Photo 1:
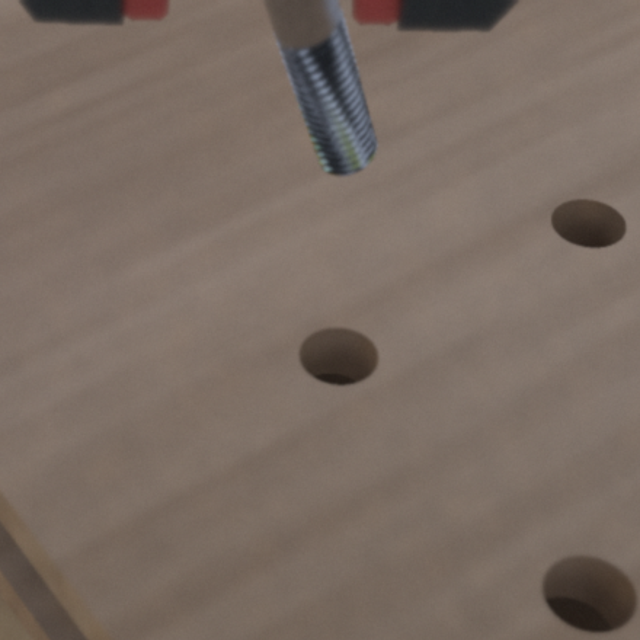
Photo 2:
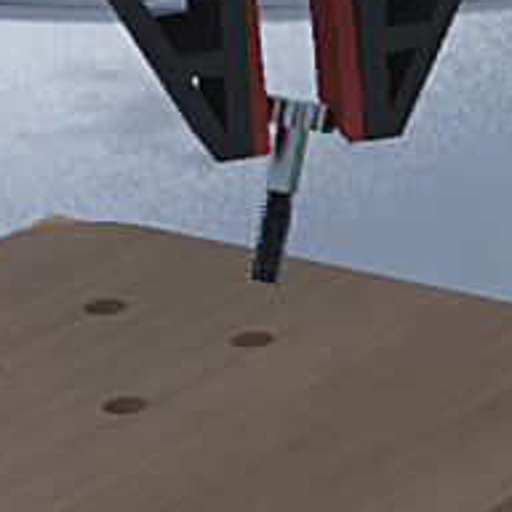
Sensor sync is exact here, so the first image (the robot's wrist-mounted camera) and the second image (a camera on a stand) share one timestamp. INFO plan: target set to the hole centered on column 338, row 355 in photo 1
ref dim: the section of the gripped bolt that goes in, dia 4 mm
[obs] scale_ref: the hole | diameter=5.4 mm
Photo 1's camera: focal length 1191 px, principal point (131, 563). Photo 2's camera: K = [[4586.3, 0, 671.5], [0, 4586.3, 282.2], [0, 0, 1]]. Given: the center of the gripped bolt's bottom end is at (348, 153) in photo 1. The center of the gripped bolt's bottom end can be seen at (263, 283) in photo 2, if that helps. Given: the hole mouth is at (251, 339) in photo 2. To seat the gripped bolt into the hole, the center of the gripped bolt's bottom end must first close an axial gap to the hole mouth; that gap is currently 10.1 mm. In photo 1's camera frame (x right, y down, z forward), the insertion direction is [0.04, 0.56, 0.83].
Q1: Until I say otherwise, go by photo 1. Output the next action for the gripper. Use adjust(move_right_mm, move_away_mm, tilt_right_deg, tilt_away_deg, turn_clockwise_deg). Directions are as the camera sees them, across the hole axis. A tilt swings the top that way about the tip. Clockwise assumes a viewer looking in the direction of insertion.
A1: adjust(1.3, -8.1, 17, 14, 0)
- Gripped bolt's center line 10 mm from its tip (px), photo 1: (312, 36)
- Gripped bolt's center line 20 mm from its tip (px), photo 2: (295, 116)
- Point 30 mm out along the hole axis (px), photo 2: (231, 103)
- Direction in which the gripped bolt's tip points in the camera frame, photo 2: [-0.19, 0.98, 0.07]
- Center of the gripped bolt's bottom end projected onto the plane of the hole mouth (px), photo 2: (270, 362)
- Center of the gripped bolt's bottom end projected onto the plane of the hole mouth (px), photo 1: (331, 272)
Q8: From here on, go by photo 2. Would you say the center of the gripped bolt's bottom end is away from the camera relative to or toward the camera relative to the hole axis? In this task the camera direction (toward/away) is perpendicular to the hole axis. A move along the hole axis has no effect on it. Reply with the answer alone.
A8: Toward
